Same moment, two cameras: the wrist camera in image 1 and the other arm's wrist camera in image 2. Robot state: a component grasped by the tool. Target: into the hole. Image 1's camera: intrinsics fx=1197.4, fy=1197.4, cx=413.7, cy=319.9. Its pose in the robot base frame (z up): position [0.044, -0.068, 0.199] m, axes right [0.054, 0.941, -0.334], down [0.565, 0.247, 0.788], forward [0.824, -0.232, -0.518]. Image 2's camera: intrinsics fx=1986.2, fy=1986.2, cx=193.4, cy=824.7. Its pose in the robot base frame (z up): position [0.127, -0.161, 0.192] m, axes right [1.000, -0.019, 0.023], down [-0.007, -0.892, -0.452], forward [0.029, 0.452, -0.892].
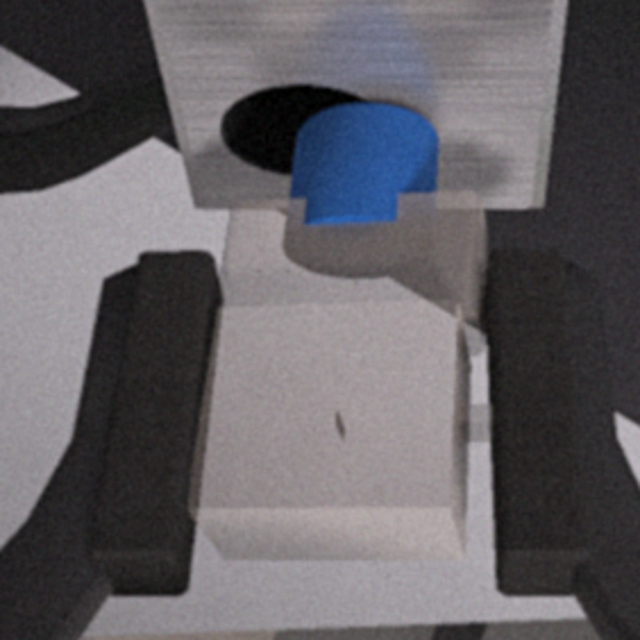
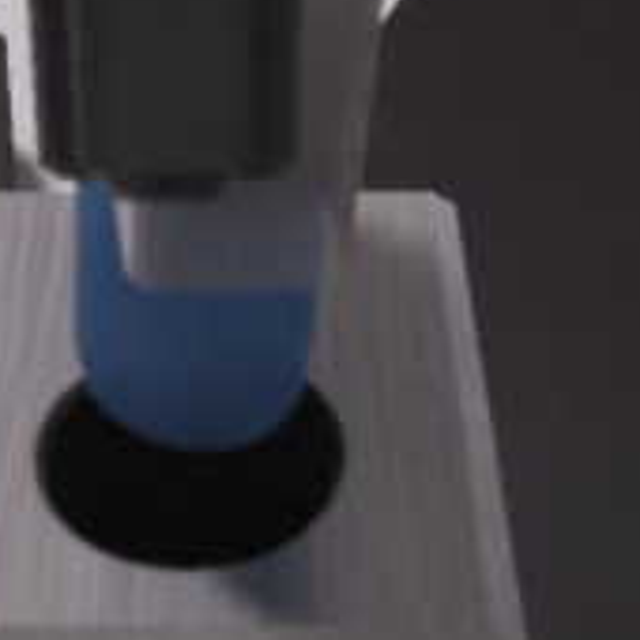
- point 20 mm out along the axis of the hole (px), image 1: (292, 294)
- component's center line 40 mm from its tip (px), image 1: (331, 518)

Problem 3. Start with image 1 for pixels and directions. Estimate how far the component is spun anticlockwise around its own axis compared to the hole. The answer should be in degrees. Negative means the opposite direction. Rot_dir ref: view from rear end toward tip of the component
7.5

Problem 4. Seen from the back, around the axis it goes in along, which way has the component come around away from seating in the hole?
Counterclockwise
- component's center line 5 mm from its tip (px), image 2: (196, 253)
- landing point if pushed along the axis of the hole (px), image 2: (190, 369)
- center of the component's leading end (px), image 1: (368, 136)
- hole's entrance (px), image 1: (305, 132)
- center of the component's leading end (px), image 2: (190, 356)
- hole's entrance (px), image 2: (190, 448)

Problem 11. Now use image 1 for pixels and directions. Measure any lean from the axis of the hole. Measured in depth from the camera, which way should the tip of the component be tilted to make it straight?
Away from the camera

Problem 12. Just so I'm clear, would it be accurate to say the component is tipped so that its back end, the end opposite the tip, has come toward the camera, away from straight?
No
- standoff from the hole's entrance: 0.6 mm

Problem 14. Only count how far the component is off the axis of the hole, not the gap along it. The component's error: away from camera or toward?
Toward the camera.

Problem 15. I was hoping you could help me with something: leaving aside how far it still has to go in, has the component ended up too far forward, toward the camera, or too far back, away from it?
forward
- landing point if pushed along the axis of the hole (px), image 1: (368, 131)

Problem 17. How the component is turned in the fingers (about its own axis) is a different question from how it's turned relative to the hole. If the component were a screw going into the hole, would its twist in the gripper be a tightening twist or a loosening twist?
It would be a loosening twist of 7.6 degrees.

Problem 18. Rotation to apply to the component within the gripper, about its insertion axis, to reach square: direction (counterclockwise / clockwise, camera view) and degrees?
clockwise, 7.6°

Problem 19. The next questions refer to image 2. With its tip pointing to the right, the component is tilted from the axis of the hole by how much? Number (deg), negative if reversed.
-3.9

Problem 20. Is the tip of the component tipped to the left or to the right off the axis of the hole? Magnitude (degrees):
left, 3.9°
